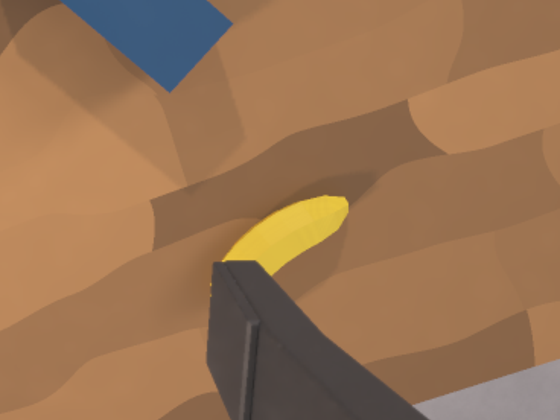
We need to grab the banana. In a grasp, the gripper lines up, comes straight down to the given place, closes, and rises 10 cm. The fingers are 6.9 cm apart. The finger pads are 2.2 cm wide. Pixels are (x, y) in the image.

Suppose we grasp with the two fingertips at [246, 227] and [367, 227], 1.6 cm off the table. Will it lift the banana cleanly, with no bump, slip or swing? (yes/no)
no
